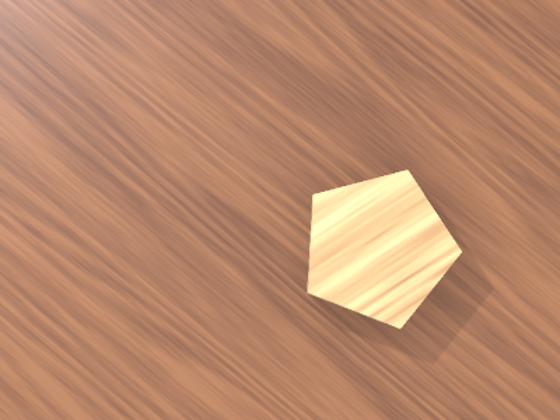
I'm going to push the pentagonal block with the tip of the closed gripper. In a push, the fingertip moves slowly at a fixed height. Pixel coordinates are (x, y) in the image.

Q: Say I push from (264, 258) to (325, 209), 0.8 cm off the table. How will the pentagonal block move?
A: It slides, and turns clockwise by about 25° (seen from above).
